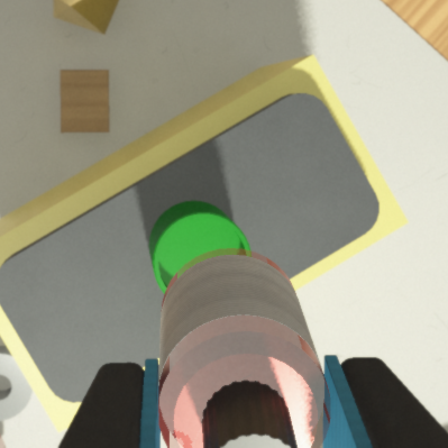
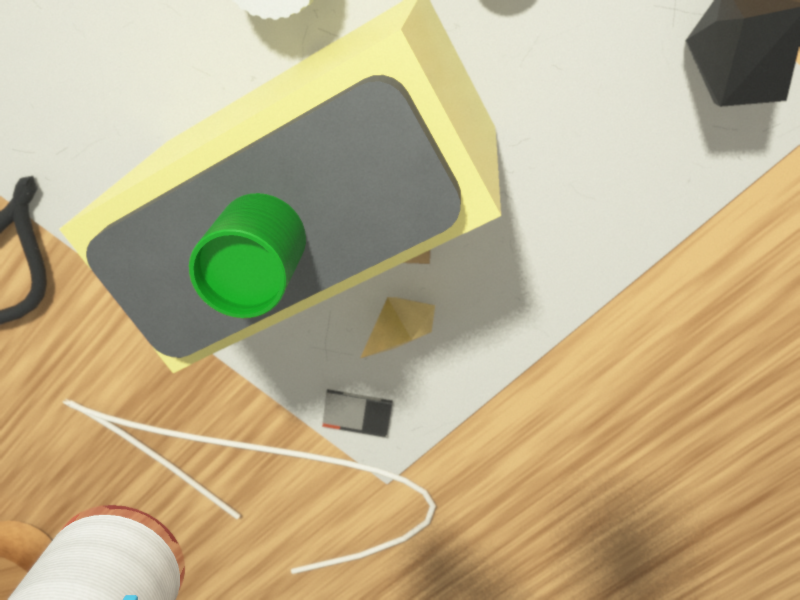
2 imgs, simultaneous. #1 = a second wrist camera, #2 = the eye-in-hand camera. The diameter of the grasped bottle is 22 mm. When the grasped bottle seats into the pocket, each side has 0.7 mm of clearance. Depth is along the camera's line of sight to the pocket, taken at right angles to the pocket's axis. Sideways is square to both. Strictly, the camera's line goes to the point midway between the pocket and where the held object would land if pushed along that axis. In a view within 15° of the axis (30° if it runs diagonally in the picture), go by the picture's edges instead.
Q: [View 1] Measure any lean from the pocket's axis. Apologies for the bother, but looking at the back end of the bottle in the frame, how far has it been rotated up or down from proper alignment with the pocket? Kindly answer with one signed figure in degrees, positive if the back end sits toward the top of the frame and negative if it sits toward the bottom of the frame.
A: -11°
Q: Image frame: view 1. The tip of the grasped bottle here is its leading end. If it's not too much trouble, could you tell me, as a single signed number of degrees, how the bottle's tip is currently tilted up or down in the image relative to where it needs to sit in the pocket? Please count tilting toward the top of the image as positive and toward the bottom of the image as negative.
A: +11°
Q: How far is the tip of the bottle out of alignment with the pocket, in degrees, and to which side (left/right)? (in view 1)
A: 4 degrees, right
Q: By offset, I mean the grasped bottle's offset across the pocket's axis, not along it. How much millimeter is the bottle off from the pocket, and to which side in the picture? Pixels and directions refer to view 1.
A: 5 mm to the left
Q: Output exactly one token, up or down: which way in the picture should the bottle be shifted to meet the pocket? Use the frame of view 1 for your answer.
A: down
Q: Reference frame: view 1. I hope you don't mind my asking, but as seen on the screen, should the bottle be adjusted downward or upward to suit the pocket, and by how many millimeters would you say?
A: Downward, 9 mm
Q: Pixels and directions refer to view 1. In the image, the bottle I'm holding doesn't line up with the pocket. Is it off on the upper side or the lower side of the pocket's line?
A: upper
